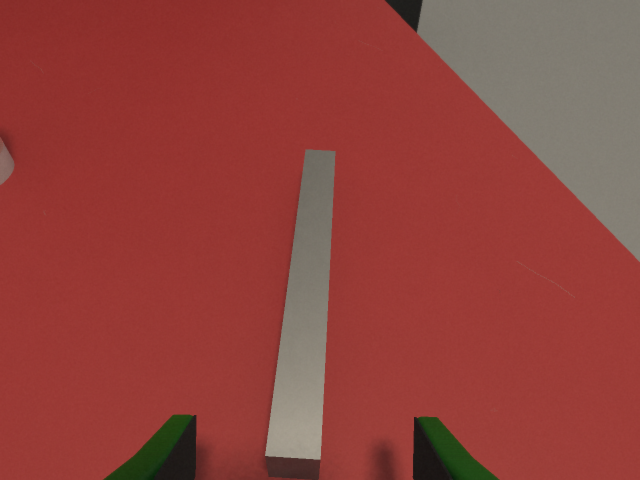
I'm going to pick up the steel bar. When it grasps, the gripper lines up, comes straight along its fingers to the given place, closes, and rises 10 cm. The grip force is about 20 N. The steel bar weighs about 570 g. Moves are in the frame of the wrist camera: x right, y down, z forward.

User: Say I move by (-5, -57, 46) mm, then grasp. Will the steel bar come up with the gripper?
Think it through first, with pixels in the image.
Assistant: Open fingertips: (215, 243) and (374, 245)
Their height above the table: 52 mm
Way in: clear.
Between the pads: nothing. They close 33 mm short of it.
Answer: No

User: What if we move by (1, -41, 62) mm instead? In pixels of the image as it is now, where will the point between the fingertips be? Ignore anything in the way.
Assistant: (312, 282)
